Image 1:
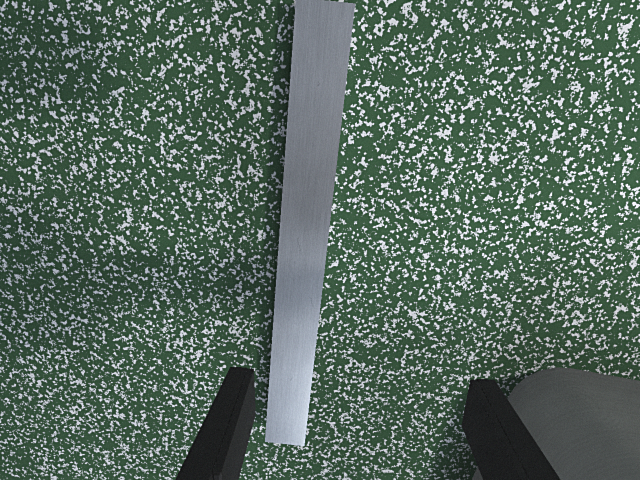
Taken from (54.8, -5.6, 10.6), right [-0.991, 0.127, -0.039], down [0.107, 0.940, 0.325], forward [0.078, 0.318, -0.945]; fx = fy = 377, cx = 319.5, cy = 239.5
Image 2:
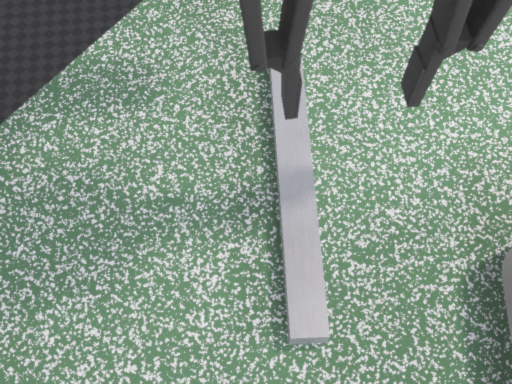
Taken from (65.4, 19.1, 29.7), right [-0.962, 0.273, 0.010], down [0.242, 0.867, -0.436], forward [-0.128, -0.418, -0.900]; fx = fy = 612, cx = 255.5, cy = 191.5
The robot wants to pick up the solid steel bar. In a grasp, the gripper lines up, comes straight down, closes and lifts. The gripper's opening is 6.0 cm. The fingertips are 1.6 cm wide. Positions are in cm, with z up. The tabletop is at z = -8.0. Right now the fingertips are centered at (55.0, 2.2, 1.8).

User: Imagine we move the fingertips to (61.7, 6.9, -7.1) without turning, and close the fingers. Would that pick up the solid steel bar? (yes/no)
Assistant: no

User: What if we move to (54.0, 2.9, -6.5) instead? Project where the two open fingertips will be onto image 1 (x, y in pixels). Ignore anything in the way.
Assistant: (311, 284) and (432, 290)

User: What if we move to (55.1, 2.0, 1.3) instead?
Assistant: (254, 374) and (456, 384)

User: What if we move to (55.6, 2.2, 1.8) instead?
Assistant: (234, 393) and (443, 403)

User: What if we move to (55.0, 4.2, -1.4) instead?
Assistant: (281, 374) and (438, 382)
